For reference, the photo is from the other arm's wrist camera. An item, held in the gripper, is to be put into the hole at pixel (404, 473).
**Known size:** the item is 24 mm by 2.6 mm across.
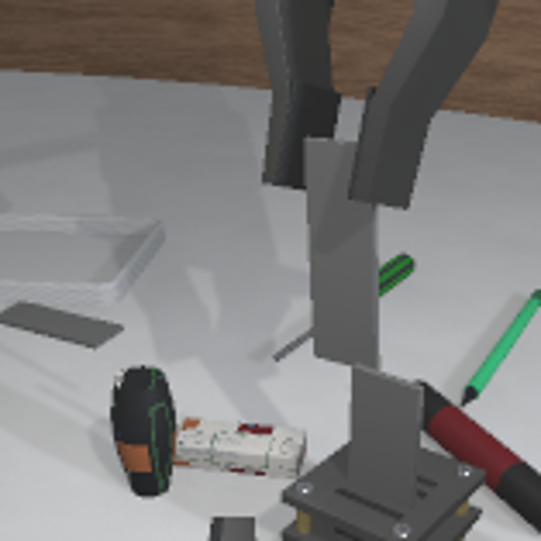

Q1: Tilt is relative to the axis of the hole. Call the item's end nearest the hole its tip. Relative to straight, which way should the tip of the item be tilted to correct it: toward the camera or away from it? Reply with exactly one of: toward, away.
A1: away
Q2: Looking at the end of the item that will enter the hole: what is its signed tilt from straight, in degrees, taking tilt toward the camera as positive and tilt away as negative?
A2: 3°
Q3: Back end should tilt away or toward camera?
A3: toward
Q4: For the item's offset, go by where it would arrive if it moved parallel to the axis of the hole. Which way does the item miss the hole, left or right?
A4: left
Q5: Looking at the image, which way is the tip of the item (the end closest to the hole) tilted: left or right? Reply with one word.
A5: right
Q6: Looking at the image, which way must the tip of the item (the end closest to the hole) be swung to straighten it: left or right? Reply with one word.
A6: left
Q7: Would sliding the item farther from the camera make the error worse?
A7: Yes
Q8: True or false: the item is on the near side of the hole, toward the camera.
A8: False
